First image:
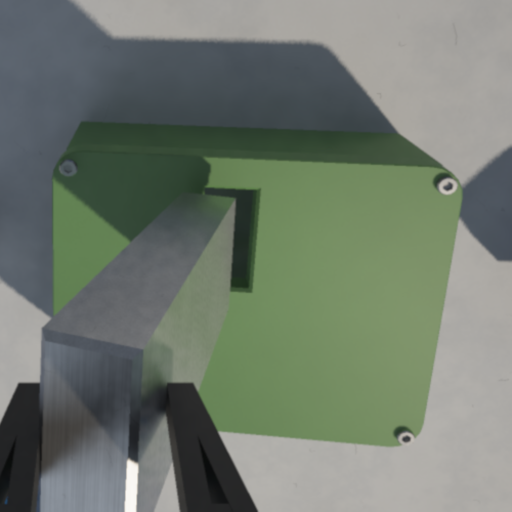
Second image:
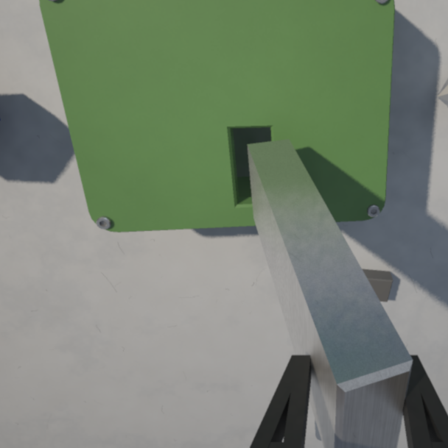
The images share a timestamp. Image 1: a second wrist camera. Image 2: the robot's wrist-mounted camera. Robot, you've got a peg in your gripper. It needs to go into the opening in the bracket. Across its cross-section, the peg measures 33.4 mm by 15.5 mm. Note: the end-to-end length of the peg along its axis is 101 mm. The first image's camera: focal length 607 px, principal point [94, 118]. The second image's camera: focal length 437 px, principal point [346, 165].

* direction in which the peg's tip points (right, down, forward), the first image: [0.35, -0.09, 0.93]
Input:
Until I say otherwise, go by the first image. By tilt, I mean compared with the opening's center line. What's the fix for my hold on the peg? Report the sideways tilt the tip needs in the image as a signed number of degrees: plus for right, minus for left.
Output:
-12°
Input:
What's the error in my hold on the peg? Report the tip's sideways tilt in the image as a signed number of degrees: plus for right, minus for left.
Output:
12°
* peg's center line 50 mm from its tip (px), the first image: [167, 313]
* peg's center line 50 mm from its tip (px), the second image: [304, 262]
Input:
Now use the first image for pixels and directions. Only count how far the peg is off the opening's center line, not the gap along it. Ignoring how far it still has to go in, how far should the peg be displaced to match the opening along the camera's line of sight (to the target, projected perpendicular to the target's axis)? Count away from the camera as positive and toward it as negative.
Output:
+2.6 mm
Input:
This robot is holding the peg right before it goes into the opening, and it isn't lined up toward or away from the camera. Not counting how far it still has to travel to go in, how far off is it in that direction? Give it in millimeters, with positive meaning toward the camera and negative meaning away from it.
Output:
+2.6 mm
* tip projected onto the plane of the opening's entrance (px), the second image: [271, 169]
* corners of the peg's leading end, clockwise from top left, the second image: [250, 145], [285, 140], [287, 207], [255, 213]
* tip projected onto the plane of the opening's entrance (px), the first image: [204, 235]
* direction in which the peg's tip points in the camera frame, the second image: [-0.35, -0.48, 0.80]
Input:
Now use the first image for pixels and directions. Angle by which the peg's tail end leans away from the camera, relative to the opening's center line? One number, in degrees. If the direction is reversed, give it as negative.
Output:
-11
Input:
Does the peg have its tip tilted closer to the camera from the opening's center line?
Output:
no
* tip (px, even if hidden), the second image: [270, 178]
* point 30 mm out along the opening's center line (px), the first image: [238, 289]
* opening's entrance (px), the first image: [227, 240]
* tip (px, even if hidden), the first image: [206, 248]
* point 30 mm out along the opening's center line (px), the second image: [245, 200]
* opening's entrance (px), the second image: [253, 167]
